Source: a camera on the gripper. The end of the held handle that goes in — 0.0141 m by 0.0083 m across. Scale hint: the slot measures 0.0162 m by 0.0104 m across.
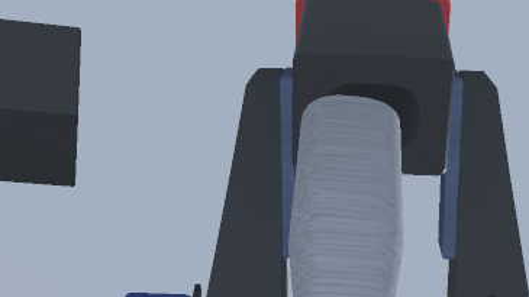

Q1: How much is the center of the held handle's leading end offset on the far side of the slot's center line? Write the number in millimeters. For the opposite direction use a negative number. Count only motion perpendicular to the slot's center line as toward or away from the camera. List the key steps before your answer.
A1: Leading end at (351, 111), slot at (371, 116)
Gap along the axis ≈ 11.2 mm
Pushed straight in, it lands at (352, 87)
Its miss has a component of 28.8 px toward the camera
Scale that way ≈ 6.33 px/mm
Offset = 28.8 / 6.33 = 4.5 mm
=> -4.5

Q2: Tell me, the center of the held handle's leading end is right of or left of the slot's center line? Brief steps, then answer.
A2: Leading end at (351, 111), slot at (371, 116)
Gap along the axis ≈ 11.2 mm
Pushed straight in, it lands at (352, 87)
Its miss has a component of 19.8 px left
Scale that way ≈ 6.5 px/mm
Offset = 19.8 / 6.5 = 3.0 mm
=> left

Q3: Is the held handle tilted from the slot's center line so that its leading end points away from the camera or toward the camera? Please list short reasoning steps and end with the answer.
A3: If it were straight, the held handle would be seen about 19° from end-on
It's seen about 27° from end-on
Its back end leans 27 - 19 = 8° away from the camera, so its leading end points toward the camera
=> toward

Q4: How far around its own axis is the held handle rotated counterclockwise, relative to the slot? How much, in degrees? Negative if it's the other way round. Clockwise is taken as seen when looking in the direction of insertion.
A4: -3

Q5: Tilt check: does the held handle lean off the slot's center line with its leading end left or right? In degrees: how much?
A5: 0°

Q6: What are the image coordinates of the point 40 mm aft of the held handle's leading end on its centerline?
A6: (345, 272)

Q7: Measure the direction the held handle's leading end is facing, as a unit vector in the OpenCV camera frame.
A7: [0.01, -0.64, 0.77]

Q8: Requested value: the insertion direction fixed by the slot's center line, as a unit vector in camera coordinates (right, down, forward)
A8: [0.01, -0.52, 0.85]

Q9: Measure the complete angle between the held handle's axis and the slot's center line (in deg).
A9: 9°
